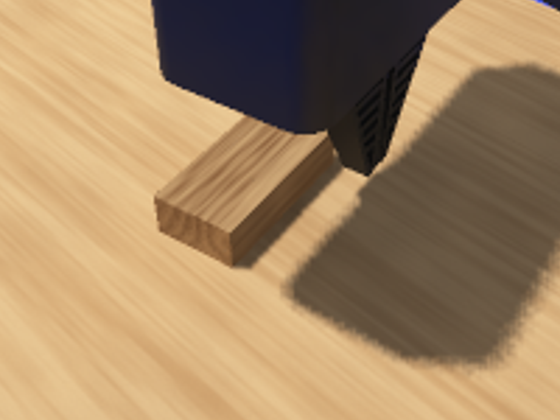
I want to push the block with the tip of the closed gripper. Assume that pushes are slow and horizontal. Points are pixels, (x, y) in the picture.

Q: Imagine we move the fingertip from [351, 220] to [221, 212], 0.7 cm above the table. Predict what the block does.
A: It slides, and turns clockwise by about 25° (seen from above).
